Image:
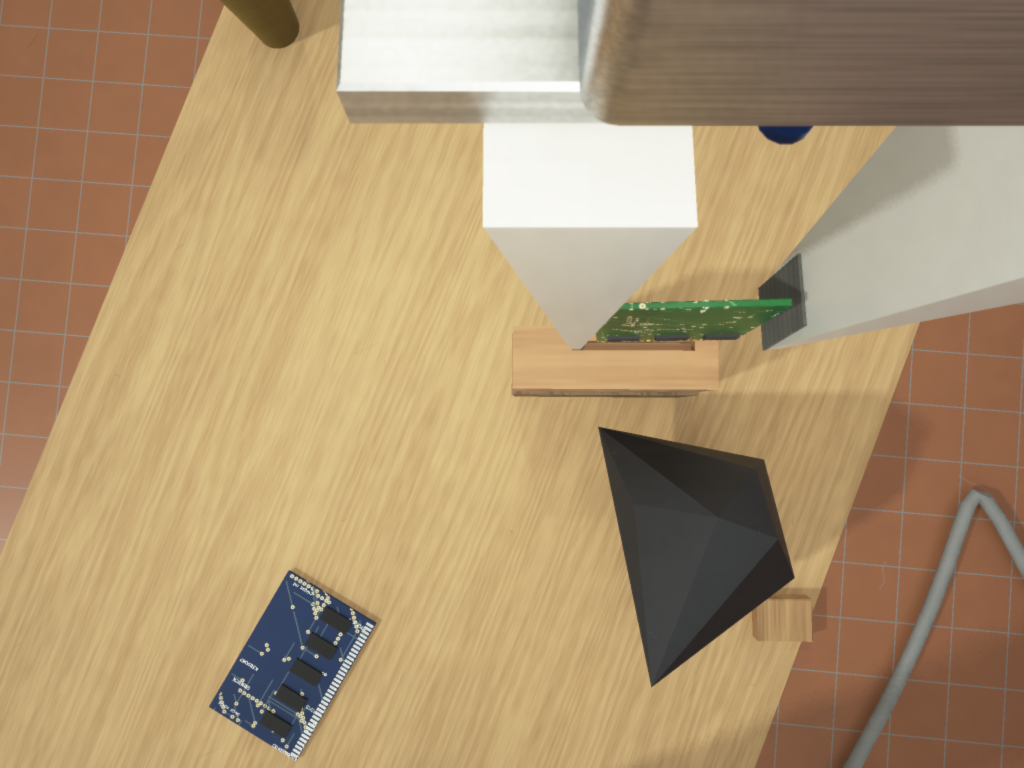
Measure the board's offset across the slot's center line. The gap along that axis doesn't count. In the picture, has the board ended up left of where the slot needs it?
No

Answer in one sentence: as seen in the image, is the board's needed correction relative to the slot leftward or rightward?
Its needed correction is leftward.

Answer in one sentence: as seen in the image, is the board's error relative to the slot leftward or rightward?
Its error is rightward.

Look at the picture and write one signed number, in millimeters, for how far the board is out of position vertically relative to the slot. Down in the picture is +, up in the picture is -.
+0.7 mm

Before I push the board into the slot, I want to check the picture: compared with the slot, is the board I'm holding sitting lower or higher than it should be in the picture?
lower

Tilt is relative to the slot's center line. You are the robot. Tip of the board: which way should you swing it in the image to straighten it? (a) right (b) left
b

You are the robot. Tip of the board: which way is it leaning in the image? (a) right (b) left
a

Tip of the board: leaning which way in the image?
Right
